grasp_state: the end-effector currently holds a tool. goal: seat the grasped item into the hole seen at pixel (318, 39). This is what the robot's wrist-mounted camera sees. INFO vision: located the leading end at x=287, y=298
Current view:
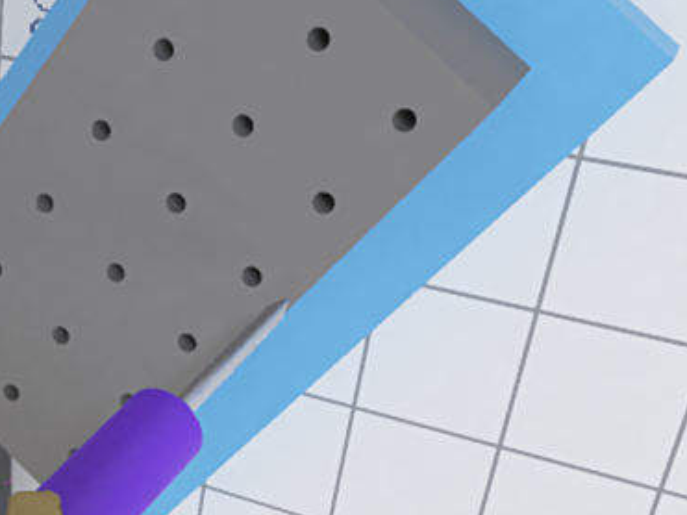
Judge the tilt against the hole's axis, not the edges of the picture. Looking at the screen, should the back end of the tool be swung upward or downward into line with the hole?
upward
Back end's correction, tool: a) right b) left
a
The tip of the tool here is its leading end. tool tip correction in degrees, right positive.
-8
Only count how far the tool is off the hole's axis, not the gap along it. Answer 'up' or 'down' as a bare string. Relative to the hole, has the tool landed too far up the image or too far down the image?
down
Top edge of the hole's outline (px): x=319, y=26
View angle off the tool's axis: 41 degrees
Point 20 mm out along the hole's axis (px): x=266, y=68
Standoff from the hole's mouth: 9 mm
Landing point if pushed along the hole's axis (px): x=307, y=278
